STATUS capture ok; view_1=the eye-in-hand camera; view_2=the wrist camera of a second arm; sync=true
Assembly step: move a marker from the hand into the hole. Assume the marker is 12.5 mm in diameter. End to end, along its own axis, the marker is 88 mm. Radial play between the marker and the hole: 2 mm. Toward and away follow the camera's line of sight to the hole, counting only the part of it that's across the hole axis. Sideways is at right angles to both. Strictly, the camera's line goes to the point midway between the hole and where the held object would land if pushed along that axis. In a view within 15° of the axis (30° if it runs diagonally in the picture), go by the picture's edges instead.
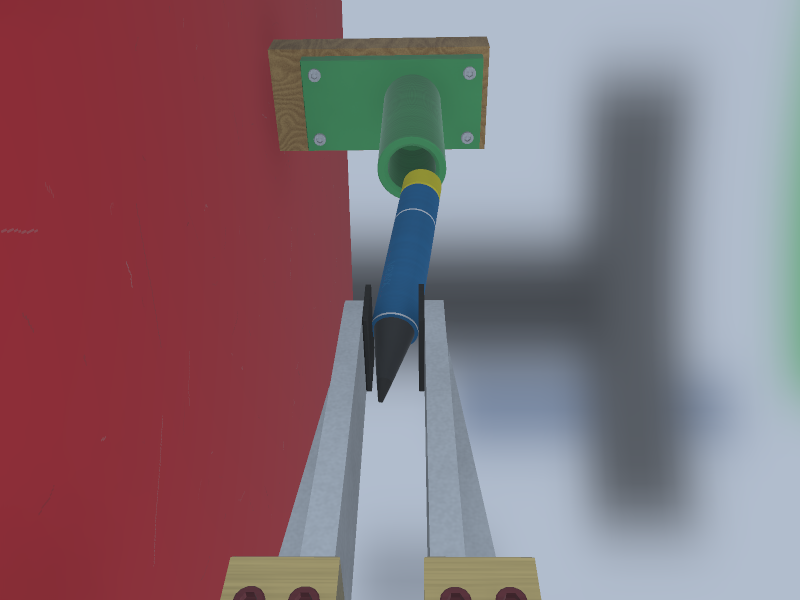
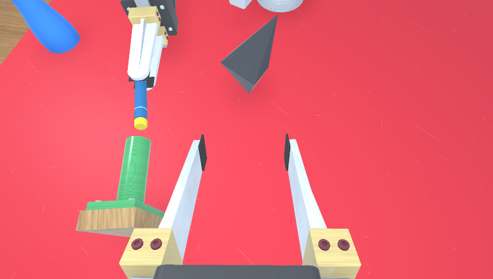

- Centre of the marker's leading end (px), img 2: (140, 126)
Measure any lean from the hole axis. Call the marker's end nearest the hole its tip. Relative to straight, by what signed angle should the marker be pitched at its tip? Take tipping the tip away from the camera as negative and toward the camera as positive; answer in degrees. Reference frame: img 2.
-11°
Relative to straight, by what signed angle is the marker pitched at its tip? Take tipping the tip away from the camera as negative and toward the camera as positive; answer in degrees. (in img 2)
+11°
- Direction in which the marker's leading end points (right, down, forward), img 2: [0.22, 0.83, -0.52]
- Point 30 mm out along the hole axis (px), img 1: (411, 211)
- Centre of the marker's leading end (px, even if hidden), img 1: (422, 183)
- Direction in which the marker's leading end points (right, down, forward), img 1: [0.14, -0.70, 0.70]
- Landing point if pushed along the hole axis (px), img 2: (139, 139)
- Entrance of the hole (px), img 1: (411, 169)
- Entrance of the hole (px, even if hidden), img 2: (138, 140)
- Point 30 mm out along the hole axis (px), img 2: (142, 115)
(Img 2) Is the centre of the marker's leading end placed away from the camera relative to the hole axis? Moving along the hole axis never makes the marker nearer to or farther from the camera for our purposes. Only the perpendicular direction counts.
No
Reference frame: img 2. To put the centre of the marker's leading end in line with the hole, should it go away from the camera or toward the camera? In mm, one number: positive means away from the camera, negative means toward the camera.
4.0
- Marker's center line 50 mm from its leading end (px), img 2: (140, 91)
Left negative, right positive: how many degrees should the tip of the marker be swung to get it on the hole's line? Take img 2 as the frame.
-6°
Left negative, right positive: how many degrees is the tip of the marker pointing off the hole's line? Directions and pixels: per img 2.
6°
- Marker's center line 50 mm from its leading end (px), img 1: (401, 290)
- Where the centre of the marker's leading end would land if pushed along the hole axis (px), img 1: (422, 165)
